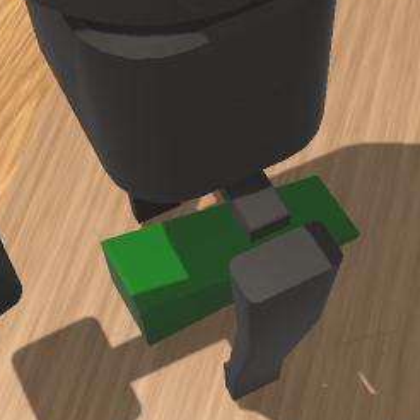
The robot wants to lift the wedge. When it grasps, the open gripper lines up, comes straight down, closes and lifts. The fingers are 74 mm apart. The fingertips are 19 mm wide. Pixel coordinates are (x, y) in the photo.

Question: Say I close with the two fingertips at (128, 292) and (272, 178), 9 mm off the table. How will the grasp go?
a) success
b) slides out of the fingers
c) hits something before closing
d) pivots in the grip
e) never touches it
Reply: c
